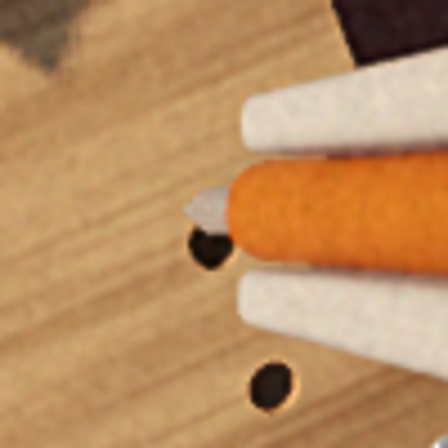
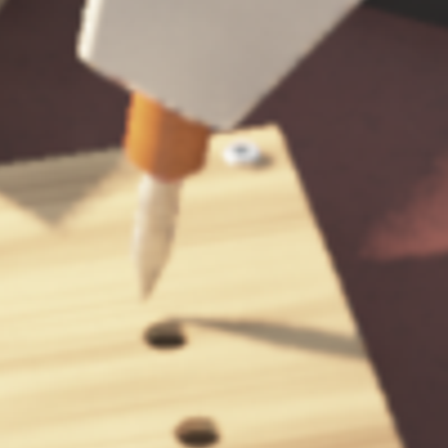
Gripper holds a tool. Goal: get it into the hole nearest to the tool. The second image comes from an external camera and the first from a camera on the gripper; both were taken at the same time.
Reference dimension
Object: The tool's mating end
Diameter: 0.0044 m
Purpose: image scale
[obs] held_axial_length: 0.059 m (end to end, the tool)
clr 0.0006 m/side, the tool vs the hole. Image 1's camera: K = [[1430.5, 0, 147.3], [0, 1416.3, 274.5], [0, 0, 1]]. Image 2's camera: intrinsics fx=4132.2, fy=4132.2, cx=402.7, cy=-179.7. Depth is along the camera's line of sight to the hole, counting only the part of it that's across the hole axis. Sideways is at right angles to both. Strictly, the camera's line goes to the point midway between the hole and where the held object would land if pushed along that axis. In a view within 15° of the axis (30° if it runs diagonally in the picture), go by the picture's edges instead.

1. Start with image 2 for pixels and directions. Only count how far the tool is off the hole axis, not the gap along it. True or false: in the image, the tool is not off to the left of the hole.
False
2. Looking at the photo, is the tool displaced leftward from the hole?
Yes
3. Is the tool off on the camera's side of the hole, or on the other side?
the other side
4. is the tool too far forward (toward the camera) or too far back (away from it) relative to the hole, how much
too far back, 4.2 mm
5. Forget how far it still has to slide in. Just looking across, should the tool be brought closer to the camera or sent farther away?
closer
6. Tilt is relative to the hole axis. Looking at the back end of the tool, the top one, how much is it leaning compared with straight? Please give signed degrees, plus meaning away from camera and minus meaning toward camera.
+4°
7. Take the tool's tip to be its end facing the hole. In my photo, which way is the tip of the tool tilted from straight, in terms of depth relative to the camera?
Toward the camera
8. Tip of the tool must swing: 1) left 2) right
2
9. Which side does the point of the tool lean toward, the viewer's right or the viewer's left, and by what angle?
The viewer's left, 9°
